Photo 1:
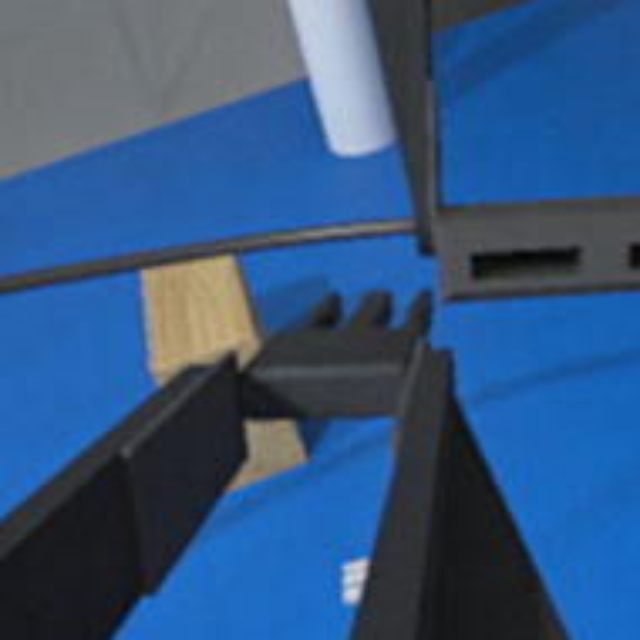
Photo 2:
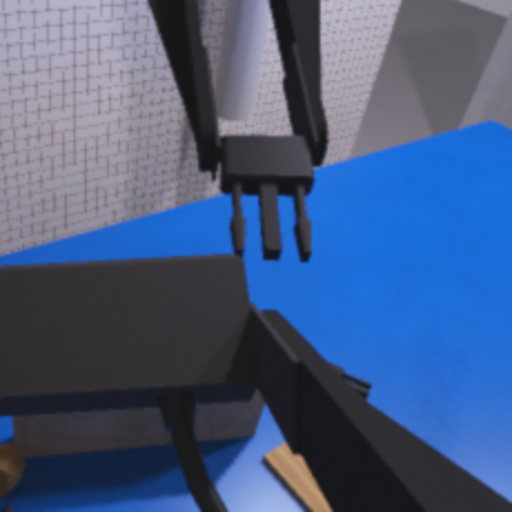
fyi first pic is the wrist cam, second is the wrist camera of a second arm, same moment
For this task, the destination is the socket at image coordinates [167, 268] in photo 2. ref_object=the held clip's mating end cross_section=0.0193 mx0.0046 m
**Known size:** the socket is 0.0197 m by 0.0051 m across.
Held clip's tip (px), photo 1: (381, 302)
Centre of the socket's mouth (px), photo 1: (526, 263)
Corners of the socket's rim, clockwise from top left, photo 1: (468, 252), (582, 245), (583, 274), (470, 281)
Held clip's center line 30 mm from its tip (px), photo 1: (336, 375)
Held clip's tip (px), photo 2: (272, 256)
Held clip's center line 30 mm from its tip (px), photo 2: (264, 161)
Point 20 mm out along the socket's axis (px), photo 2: (161, 193)
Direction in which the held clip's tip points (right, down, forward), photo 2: [-0.03, 0.84, -0.54]
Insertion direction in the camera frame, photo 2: [0.07, 0.89, -0.45]
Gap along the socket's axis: 4 mm
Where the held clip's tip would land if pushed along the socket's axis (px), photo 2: (275, 271)
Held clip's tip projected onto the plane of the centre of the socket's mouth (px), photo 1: (384, 297)
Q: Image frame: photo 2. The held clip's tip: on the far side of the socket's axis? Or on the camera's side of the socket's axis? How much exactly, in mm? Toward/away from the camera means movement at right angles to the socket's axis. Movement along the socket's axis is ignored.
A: Far side, 8 mm
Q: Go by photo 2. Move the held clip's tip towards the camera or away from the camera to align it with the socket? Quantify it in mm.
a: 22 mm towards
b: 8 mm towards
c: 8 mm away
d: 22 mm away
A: b
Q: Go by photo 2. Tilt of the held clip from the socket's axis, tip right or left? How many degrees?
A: Left, 4.5 degrees
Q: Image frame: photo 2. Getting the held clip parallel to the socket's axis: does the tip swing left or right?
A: Right
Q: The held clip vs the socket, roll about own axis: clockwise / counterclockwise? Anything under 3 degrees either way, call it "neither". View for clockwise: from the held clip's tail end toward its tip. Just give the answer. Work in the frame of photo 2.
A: neither
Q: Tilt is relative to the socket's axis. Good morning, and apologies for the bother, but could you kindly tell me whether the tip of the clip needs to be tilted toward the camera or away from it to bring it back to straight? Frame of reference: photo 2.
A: Away
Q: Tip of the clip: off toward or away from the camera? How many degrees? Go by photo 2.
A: Toward, 6.8°
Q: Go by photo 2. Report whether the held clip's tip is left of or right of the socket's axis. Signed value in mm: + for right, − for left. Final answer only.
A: 24
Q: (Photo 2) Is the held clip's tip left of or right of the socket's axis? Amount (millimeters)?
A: Right, 24 mm
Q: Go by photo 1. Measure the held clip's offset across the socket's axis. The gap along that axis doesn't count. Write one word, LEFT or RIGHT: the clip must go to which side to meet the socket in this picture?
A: RIGHT
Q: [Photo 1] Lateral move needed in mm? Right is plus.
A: 24 mm
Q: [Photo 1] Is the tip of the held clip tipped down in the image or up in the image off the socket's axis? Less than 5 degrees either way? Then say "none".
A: Up
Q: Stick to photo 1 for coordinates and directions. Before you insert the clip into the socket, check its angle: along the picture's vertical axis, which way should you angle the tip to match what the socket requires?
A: Down
